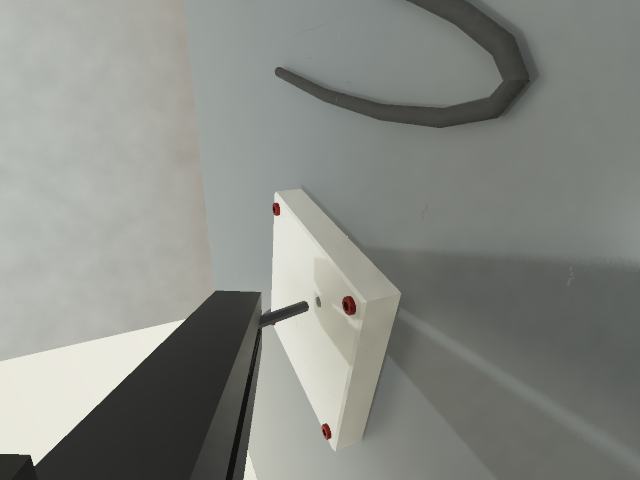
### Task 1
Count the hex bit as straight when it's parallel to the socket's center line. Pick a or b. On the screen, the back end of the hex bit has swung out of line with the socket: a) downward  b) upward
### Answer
a
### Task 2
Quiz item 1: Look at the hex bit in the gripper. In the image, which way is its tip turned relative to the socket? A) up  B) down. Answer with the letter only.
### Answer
A
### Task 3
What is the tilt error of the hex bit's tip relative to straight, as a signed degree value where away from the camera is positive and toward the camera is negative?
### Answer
+5°
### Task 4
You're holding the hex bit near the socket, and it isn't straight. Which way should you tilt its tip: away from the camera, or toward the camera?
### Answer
toward
